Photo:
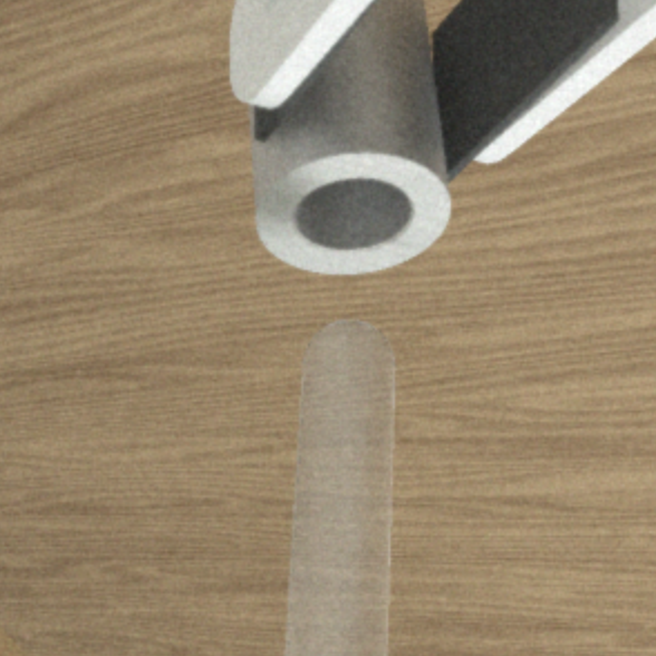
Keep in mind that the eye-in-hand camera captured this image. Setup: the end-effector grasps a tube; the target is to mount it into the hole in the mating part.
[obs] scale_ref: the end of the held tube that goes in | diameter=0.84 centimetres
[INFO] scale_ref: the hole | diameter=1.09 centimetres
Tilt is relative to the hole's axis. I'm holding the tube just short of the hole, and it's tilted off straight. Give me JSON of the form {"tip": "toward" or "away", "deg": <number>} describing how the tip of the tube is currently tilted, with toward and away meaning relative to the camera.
{"tip": "away", "deg": 3}
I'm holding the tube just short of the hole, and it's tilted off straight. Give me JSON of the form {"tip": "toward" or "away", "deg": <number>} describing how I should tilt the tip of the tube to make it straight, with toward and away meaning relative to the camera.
{"tip": "toward", "deg": 3}
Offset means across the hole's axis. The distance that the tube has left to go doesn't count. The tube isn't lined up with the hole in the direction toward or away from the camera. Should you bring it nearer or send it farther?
Nearer
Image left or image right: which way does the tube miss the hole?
Image left
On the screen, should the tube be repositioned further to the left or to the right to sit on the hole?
It should be repositioned further to the right.
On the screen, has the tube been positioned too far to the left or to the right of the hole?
It has been positioned too far to the left.
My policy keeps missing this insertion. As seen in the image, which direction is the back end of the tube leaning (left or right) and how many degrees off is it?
Left, 6 degrees
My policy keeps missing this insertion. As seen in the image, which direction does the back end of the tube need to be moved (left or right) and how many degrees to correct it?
Right, 6 degrees
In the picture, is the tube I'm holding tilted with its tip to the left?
No
